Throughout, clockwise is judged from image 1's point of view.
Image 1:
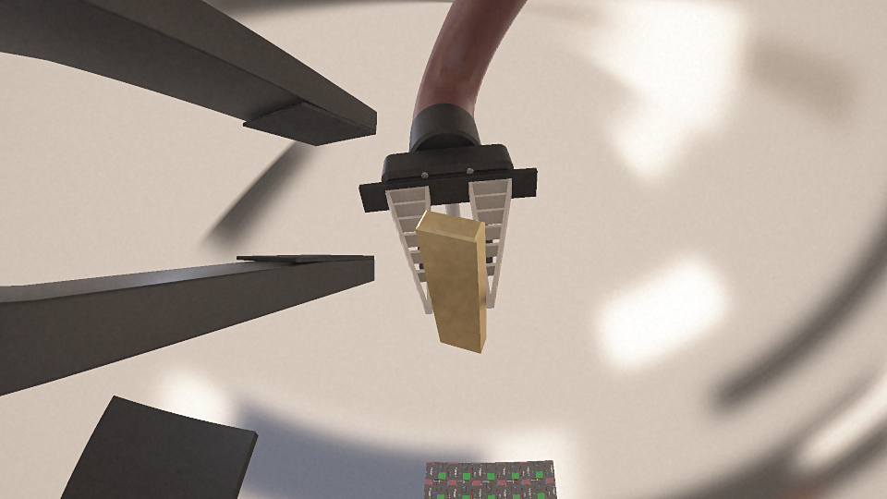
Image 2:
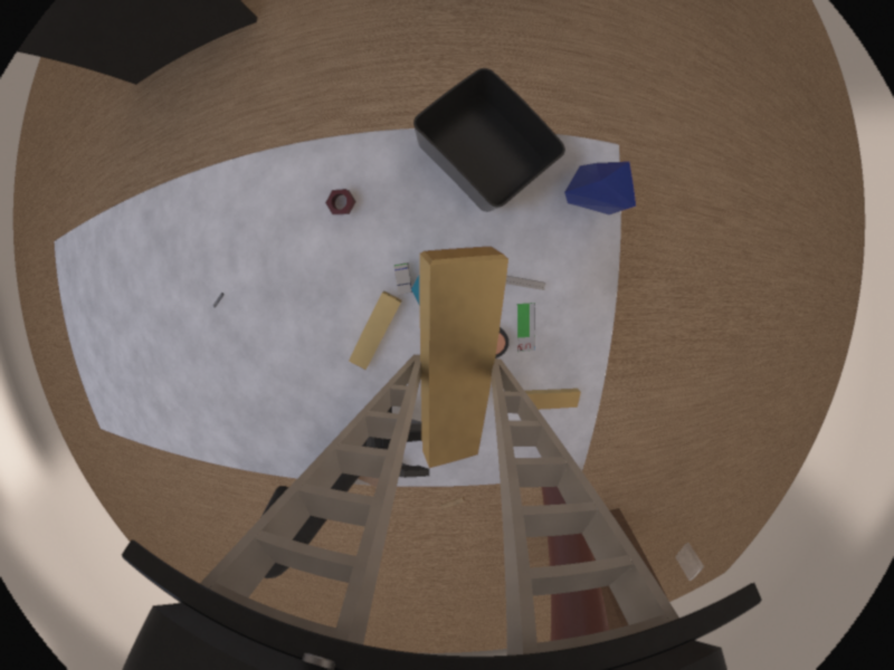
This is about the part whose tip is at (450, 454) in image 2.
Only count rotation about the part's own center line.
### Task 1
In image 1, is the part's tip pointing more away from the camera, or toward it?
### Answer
Toward

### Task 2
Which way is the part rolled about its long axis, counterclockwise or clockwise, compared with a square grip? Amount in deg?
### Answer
Clockwise, 24 degrees

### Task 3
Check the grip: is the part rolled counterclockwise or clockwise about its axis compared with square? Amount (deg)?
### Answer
Clockwise, 24 degrees
